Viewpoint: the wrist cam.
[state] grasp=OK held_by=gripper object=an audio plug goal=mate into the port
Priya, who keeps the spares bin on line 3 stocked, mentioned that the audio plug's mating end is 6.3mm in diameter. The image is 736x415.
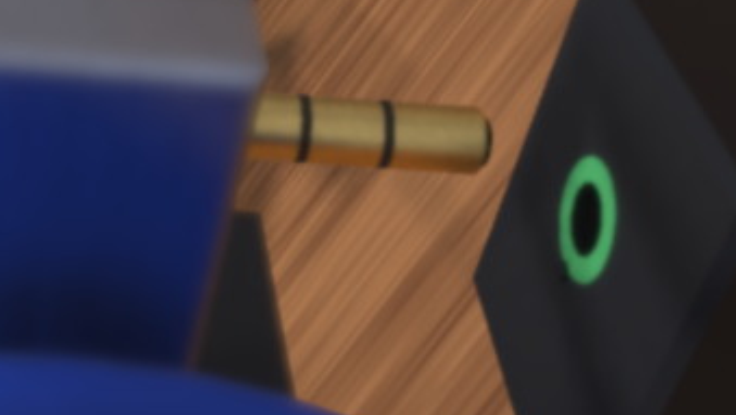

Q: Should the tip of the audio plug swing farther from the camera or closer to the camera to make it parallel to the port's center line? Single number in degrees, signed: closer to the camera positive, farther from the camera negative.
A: -1

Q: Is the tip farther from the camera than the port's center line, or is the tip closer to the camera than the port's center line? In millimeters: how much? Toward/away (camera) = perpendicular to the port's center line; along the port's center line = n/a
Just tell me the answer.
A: farther, 5.1 mm

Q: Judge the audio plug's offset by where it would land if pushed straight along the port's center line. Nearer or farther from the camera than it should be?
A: farther

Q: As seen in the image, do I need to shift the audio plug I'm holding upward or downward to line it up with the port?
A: downward

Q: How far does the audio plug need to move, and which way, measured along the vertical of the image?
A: 5.8 mm toward the bottom

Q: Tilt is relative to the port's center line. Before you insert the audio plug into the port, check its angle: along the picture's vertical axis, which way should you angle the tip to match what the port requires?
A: Down

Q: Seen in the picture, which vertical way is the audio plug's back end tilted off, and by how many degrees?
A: Down, 3°
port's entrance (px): (586, 219)
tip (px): (484, 141)
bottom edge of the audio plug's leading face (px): (483, 165)
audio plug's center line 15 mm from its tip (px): (321, 130)
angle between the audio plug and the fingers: 93°
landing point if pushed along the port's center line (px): (568, 152)
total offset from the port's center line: 7.8 mm
